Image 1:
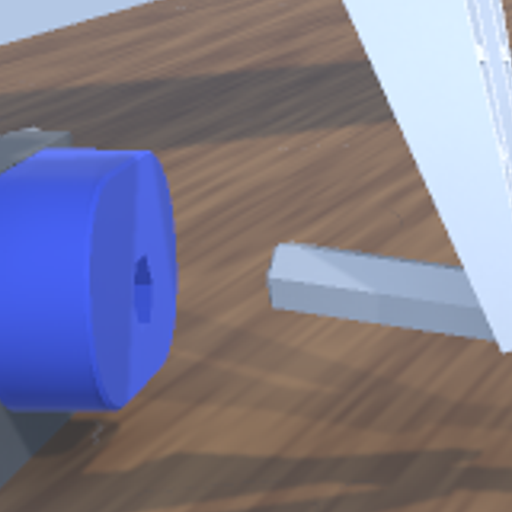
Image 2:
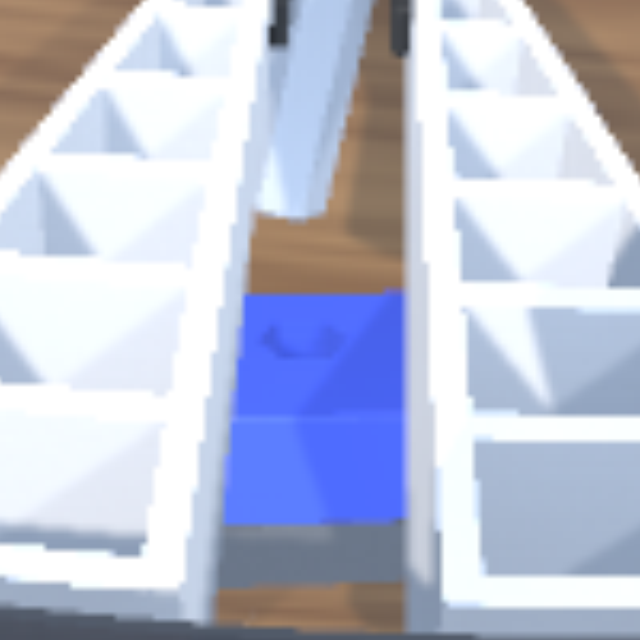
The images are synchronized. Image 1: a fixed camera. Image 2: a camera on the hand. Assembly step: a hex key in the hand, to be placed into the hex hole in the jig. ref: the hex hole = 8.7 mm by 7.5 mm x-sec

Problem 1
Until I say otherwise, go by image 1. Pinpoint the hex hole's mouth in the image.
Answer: (143, 293)

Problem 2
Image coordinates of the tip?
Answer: (278, 274)

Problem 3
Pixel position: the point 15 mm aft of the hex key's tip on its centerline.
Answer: (411, 293)

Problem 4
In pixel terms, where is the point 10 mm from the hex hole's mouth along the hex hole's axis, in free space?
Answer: (236, 294)

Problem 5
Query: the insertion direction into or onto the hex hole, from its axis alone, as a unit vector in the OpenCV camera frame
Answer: [-1.00, -0.01, 0.03]

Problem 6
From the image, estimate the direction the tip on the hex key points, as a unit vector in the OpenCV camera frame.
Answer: [-0.97, -0.16, 0.18]

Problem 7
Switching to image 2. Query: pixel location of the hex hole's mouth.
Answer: (303, 339)

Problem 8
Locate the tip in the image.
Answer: (280, 207)

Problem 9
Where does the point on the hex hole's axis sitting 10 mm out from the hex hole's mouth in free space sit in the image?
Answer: (304, 241)

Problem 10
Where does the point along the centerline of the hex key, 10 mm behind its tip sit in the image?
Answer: (304, 99)

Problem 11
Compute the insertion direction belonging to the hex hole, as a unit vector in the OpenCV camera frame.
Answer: [-0.05, 0.97, 0.25]

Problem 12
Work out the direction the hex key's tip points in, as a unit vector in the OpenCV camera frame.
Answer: [-0.23, 0.97, 0.12]

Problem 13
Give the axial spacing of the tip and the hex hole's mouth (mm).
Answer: 14.0

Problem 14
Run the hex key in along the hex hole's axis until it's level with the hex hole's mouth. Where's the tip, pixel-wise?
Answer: (278, 348)

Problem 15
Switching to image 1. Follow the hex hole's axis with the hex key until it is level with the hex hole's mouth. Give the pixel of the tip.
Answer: (147, 273)

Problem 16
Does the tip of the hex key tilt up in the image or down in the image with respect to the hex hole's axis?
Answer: Up

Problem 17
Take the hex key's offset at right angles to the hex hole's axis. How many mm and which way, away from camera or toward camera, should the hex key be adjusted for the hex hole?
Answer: 2.0 mm toward the camera.

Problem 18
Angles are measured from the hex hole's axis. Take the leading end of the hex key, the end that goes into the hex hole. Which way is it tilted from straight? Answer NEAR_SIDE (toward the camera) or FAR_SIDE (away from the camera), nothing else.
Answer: FAR_SIDE

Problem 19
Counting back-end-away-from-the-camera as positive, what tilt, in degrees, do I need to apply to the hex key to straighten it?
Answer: 10 degrees

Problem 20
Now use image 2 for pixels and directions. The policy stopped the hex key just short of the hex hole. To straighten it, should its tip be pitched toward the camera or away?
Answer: Its tip should be pitched away from the camera.

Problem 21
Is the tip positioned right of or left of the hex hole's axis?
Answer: Left

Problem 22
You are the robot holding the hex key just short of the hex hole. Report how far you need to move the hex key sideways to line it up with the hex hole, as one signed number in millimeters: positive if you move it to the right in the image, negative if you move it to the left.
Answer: +2.2 mm
